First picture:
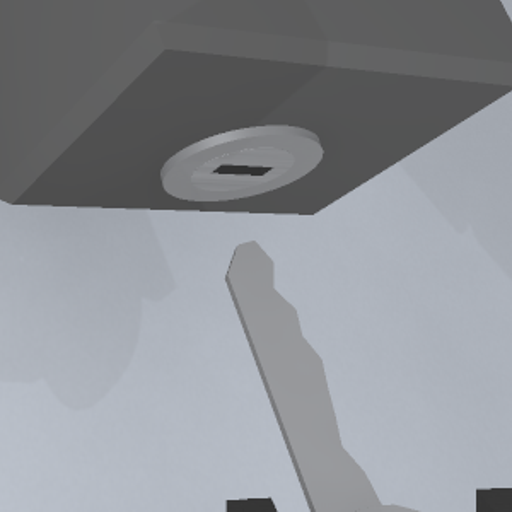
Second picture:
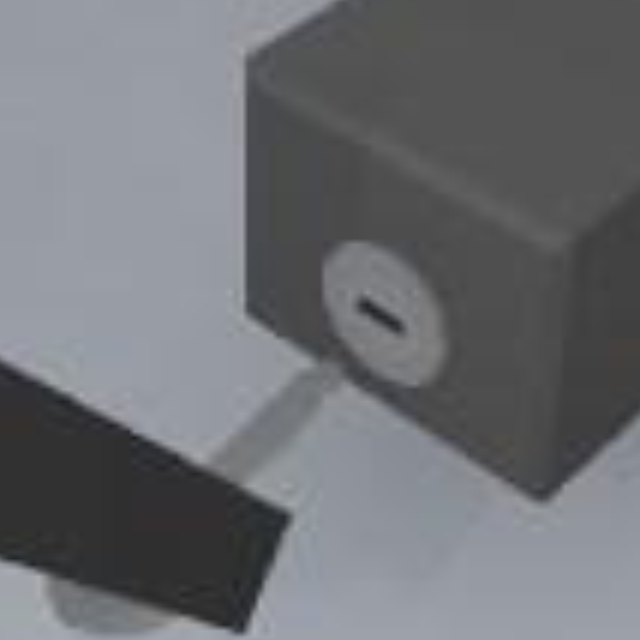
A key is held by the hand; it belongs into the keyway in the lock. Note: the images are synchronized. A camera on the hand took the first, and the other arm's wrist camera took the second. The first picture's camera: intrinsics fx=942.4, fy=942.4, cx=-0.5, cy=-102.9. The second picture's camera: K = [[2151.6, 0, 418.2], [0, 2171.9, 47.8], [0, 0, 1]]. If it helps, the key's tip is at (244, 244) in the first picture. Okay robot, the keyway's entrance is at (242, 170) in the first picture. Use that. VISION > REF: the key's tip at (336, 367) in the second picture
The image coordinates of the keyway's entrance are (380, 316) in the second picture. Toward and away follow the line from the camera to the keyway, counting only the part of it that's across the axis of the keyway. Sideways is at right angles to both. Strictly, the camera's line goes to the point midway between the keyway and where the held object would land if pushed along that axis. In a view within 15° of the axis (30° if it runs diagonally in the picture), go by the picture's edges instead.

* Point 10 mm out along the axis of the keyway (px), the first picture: (265, 248)
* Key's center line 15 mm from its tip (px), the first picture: (294, 373)
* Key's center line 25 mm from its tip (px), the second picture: (219, 486)
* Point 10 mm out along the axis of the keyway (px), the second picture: (329, 355)
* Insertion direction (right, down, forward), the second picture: [0.64, -0.42, 0.64]
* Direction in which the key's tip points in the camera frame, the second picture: [0.54, -0.47, 0.70]
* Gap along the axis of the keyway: 8.4 mm
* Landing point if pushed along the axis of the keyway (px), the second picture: (378, 334)
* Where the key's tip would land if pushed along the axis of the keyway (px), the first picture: (227, 180)
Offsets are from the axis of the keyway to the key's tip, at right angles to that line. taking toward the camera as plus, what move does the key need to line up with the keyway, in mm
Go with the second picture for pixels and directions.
+2.8 mm
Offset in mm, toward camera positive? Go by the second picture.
-2.8 mm
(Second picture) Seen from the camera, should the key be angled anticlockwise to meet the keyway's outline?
No
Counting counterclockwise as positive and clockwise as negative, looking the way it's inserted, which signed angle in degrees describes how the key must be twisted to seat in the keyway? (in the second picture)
-23.5°
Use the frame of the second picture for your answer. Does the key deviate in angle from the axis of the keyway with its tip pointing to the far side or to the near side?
Far side
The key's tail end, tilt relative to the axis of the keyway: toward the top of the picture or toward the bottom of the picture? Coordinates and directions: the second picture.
Down
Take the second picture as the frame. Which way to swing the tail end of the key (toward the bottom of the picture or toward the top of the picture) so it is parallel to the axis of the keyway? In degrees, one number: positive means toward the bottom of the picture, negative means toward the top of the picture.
-6.0
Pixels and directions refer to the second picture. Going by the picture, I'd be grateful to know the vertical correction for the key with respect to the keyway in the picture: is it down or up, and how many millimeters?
Up, 1.7 mm
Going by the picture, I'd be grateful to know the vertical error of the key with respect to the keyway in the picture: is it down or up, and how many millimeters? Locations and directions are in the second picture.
Down, 1.7 mm
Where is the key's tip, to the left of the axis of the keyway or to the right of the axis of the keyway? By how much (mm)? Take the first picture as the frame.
2.2 mm left
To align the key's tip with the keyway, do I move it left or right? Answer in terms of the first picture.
Right
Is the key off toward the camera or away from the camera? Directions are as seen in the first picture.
away from the camera
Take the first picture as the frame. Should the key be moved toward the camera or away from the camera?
toward the camera
